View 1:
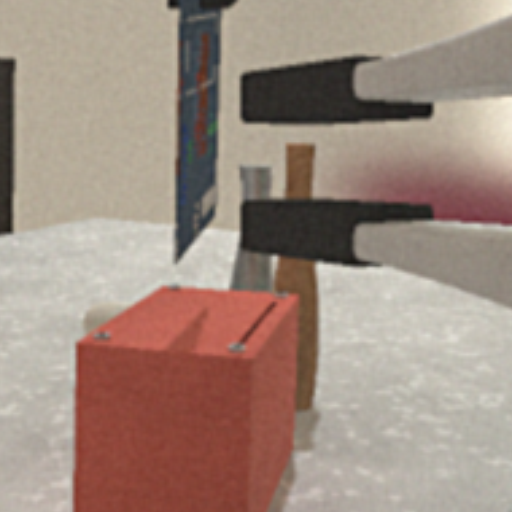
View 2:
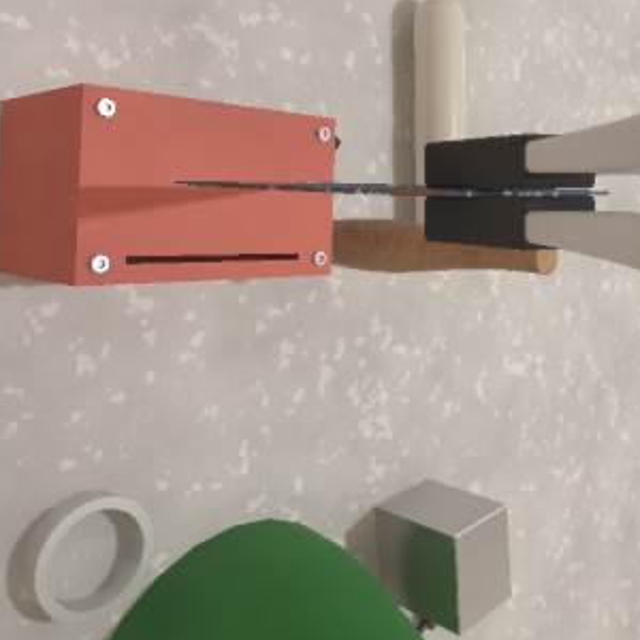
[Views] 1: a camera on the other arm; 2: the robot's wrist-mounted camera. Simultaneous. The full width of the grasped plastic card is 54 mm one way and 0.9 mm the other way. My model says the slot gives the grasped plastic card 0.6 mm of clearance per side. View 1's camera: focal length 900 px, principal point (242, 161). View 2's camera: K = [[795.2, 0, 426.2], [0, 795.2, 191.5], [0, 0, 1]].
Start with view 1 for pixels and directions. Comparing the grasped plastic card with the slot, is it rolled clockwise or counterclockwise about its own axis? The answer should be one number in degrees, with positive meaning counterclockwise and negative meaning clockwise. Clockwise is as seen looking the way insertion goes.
2
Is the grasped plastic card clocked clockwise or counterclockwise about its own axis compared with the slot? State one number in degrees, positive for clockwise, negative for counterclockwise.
-2
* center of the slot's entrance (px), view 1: (259, 321)
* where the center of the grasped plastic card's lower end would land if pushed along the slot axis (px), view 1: (194, 315)
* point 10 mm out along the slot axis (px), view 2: (240, 260)
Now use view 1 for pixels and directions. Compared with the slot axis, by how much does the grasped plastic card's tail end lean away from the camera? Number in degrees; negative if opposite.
-8
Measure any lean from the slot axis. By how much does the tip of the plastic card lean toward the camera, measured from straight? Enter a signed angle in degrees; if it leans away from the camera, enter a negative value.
-8°
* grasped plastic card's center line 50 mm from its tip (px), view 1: (200, 77)
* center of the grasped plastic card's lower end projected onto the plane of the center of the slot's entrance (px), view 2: (222, 184)
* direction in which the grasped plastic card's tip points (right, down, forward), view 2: [-0.64, -0.03, 0.77]
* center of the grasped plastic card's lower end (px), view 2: (275, 183)
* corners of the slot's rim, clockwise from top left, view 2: (127, 256), (297, 253), (297, 259), (126, 264)
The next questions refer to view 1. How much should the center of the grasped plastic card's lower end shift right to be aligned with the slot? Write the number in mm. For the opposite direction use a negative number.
20.1
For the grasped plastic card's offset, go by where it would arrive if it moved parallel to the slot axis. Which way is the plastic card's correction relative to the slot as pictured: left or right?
Right
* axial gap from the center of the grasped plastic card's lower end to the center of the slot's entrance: 24.6 mm
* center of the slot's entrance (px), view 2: (219, 258)
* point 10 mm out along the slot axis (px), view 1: (260, 289)
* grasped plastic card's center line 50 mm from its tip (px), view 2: (390, 188)
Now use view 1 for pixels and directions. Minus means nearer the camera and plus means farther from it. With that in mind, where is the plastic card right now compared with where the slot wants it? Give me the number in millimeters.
+4.7 mm
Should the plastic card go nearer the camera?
Yes
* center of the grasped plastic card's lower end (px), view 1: (196, 238)
